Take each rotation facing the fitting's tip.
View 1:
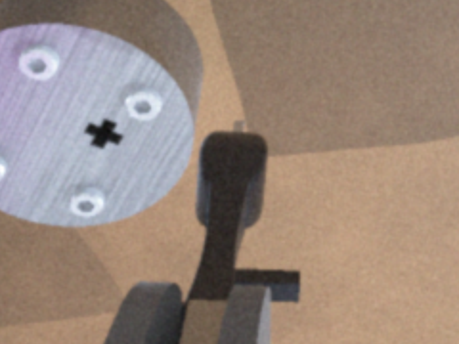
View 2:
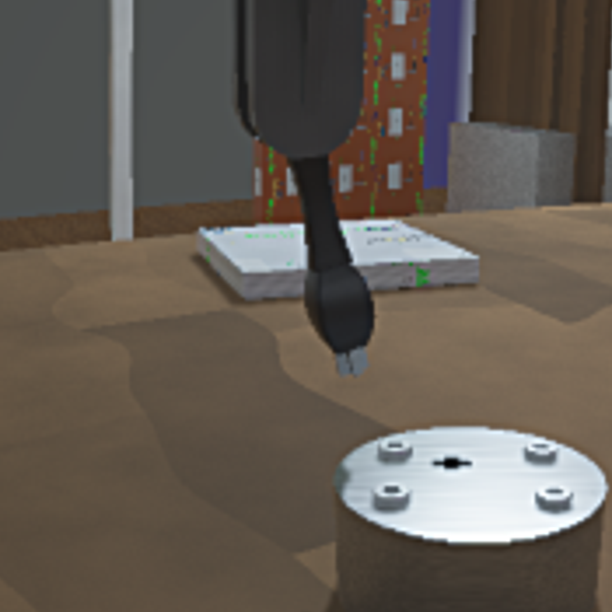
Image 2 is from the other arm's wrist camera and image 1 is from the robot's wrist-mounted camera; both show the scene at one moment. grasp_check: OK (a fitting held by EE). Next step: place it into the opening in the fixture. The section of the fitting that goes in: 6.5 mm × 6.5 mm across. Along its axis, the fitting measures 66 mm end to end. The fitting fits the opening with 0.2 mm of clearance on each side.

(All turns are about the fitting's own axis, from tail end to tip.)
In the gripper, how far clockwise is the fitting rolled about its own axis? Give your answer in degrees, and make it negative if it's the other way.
-3.5
